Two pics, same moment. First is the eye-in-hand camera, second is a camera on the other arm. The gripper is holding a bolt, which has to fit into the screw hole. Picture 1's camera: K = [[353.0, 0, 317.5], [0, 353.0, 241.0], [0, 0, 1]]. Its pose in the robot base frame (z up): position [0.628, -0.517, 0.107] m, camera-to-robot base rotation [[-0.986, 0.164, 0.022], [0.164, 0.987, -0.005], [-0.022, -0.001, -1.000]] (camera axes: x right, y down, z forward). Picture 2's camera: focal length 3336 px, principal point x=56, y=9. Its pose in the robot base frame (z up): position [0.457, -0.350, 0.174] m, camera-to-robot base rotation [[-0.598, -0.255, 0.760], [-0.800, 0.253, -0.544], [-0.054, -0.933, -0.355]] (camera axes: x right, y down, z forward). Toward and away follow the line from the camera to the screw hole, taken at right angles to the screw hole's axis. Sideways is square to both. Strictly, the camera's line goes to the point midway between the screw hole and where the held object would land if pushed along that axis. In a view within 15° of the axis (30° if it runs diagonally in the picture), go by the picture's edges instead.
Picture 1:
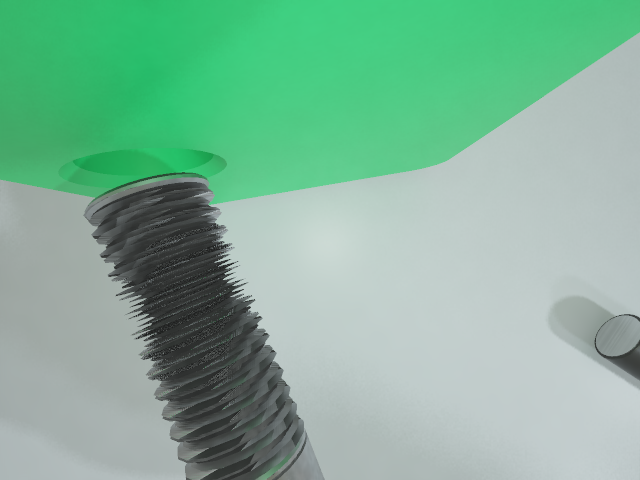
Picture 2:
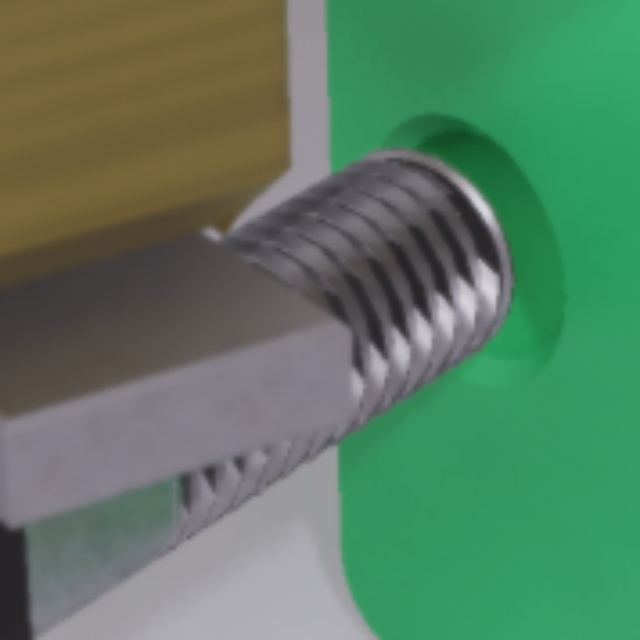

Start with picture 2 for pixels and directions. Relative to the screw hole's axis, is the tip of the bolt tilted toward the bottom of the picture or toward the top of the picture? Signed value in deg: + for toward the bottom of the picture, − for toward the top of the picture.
-7
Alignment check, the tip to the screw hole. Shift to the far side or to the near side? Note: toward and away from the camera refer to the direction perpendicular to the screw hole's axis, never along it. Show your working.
Picture 2: tip at x=427, y=249, screw hole at x=463, y=251
Picture 1: tip at x=149, y=194, screw hole at x=150, y=171
Let g be the gap along the axis, d the offset away from picture 2's camera, and s the offset downward in picture 2
s ≈ -1.3 mm
In picture 2 it looks 2.8 mm out along the axis: 0.79 g + 0.62 d = 2.8
In picture 1 it looks 3.8 mm out along the axis: 0.97 g + 0.21 d + 0.13 s = 3.8
Solving: g = 4.3 mm, d = -1.0 mm
So: Far side
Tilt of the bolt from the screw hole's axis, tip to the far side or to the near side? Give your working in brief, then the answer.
If it were straight, the bolt would be seen about 52° from end-on
It's seen about 43° from end-on
Its tail end leans 52 - 43 = 9° to the near side, so its tip points to the far side
So: Far side
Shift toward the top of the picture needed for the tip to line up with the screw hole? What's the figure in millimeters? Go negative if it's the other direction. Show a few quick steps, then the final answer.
Tip at x=427, y=249, screw hole at x=463, y=251
Gap along the axis ≈ 4.2 mm
Pushed straight in, it lands at x=462, y=235
Its miss has a component of 15.1 px toward the top of the picture
Scale that way ≈ 11.38 px/mm
Offset = 15.1 / 11.38 = 1.3 mm
So: -1.3
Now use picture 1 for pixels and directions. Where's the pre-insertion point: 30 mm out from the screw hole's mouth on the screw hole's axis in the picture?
x=179, y=346
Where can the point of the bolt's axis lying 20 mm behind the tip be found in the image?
x=193, y=308
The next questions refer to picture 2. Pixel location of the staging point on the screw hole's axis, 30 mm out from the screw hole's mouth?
x=199, y=356
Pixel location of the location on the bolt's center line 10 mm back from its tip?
x=359, y=291
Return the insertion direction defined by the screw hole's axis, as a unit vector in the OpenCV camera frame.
[0.80, -0.25, 0.54]
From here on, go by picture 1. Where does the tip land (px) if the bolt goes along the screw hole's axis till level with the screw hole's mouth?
x=145, y=169
